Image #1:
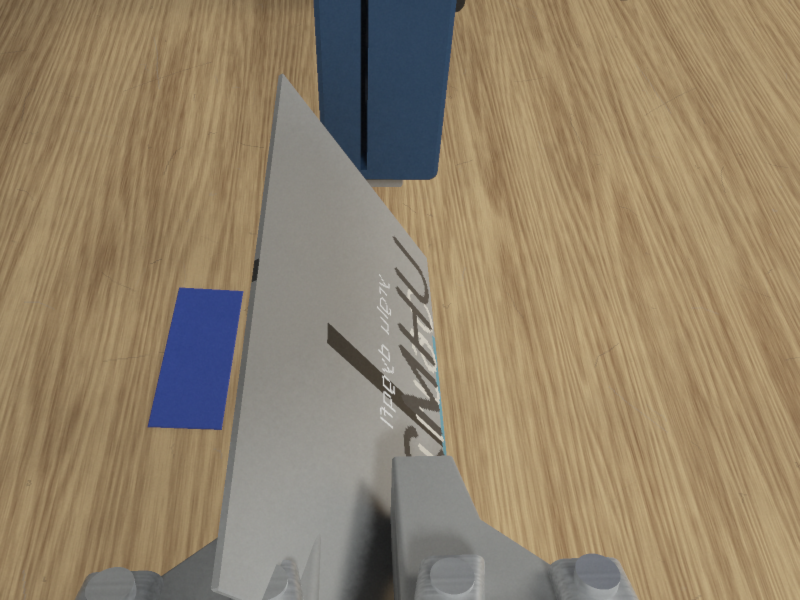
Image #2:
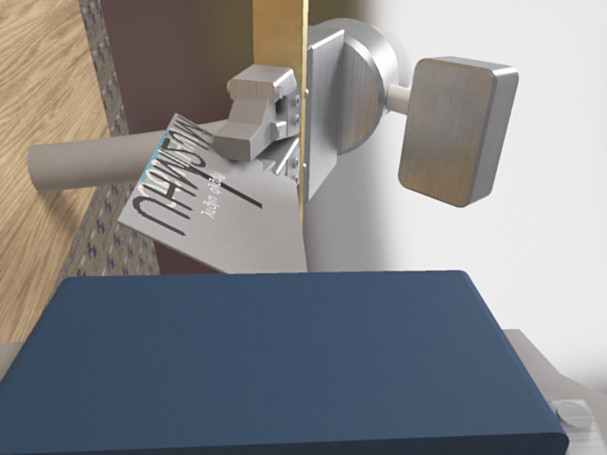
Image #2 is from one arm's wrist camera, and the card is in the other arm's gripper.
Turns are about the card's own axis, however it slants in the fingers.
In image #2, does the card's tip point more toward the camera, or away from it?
toward

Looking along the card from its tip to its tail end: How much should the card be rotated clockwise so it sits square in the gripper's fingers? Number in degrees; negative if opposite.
-32

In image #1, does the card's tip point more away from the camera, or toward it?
away
